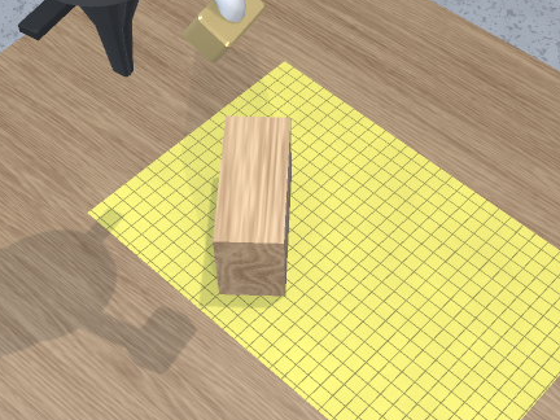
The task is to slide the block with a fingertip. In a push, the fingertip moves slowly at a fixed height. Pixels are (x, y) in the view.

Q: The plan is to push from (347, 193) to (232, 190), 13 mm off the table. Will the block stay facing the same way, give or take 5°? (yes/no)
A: no
